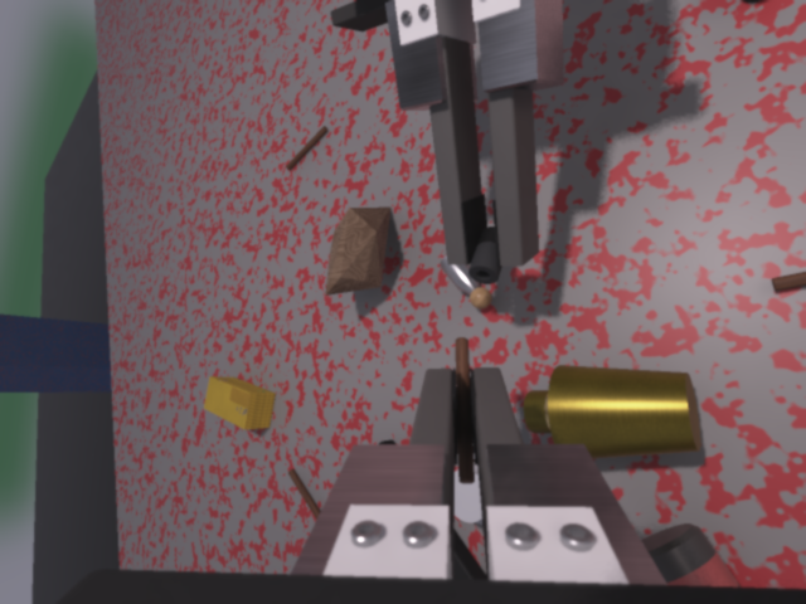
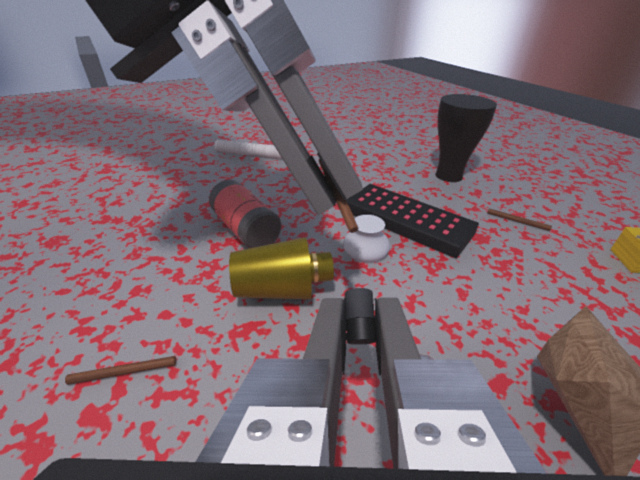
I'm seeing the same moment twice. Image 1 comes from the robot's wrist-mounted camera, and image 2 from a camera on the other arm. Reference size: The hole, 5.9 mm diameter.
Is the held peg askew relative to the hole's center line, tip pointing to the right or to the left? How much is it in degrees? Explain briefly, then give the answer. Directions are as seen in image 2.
Tip at x=354, y=230
30 mm back along its center line: x=335, y=189
If it were straight, that would be at x=350, y=182
The difference has a component of 15.6 px to the left
At about 1.76 px/mm, that's 15.6 / 1.76 = 8.9 mm
Its back end leans asin(8.9 / 30) = 17° that way, so its tip points to the right
So: 17° right
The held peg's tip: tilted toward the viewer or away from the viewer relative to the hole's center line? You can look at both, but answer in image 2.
Toward
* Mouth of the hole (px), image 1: x=483, y=275
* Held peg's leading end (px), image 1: x=461, y=339
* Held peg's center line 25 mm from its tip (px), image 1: x=463, y=398
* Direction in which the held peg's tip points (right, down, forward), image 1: [0.02, -0.85, 0.53]
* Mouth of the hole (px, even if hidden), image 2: x=358, y=292
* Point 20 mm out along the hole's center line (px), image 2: x=355, y=254
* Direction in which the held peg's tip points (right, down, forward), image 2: [0.31, 0.80, -0.51]
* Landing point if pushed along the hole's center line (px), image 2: x=358, y=292
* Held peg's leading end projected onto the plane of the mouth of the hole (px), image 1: x=483, y=275
